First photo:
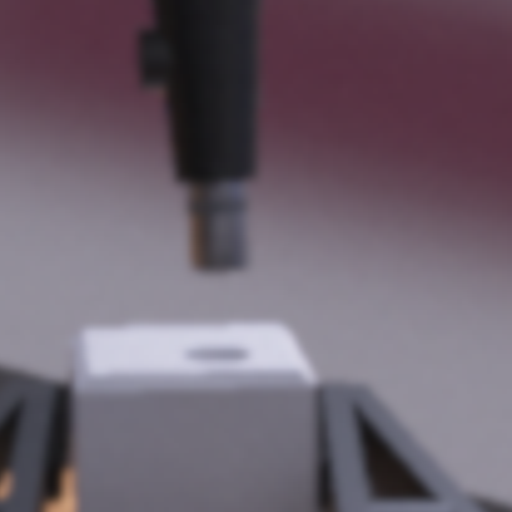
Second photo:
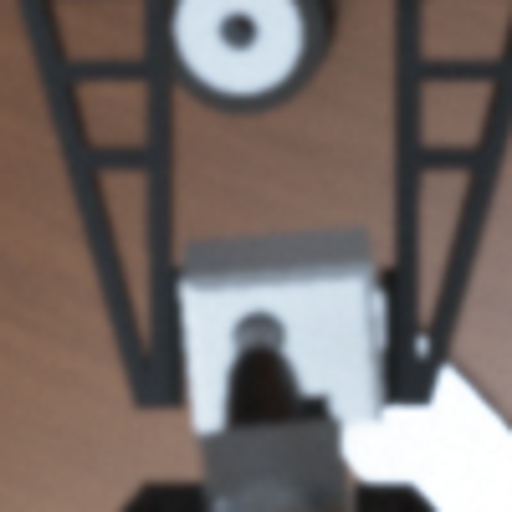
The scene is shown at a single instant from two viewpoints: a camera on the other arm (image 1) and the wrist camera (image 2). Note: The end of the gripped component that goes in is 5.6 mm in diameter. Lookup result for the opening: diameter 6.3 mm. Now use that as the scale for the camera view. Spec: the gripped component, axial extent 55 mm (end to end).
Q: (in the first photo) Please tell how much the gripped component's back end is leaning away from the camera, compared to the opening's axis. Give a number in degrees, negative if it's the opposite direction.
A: +4.8
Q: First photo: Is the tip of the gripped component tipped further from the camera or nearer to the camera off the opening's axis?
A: Nearer
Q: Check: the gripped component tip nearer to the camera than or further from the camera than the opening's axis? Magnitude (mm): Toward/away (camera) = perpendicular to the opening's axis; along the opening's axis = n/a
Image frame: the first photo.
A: 1.7 mm nearer
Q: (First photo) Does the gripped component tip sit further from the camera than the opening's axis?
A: No
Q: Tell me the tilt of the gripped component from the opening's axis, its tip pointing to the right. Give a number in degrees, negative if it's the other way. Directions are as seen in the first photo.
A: +2.9
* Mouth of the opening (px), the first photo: [218, 354]
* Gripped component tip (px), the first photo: [221, 268]
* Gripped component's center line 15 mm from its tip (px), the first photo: [212, 105]
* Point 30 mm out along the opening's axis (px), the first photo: [216, 33]
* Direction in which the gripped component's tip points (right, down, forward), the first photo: [0.06, 1.00, 0.08]
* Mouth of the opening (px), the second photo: [259, 337]
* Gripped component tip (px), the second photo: [257, 347]
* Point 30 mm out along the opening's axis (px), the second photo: [261, 436]
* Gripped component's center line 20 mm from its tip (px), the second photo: [268, 429]
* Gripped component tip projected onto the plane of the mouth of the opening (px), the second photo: [256, 322]
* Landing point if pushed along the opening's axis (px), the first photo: [221, 358]
